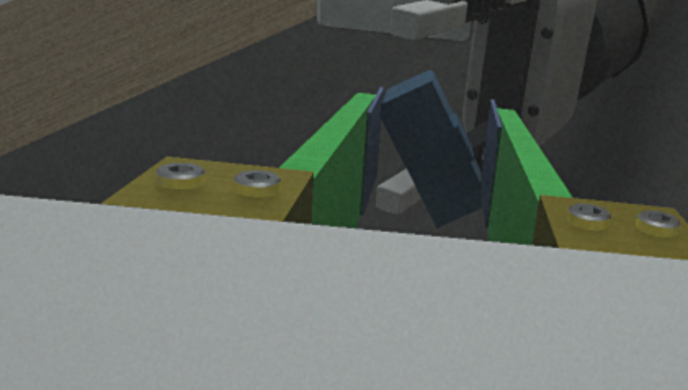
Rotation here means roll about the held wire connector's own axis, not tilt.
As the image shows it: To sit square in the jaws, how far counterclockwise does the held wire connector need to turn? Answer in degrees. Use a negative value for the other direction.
-31.1
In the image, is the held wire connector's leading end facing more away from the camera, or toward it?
Away
